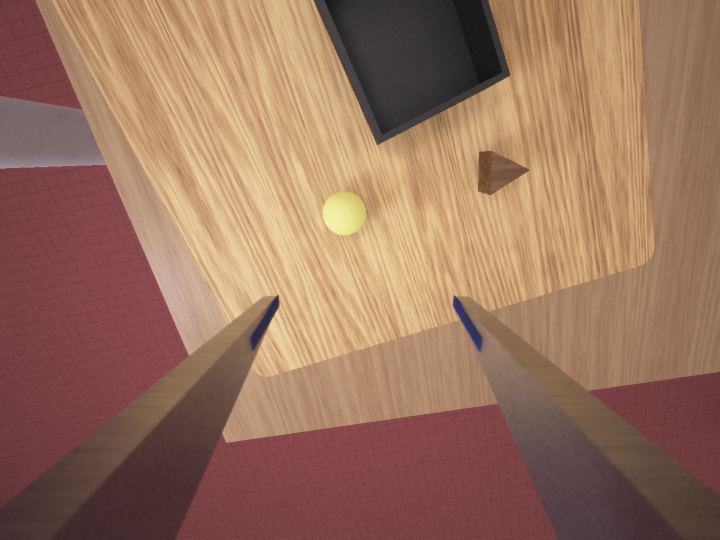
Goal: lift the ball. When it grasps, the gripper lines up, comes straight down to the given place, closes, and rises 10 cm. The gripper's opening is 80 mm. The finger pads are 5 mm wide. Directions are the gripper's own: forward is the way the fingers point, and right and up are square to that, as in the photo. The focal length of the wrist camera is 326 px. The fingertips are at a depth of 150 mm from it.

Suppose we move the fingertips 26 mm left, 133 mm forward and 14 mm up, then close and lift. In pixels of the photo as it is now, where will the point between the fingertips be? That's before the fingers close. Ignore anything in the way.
(334, 217)

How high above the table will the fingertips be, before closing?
15 mm

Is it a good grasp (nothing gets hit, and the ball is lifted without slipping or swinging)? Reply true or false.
true

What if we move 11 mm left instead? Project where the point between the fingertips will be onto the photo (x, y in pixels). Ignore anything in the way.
(342, 300)

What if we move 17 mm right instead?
(402, 300)

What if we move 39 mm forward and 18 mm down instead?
(365, 299)

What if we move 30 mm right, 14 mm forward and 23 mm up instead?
(428, 243)
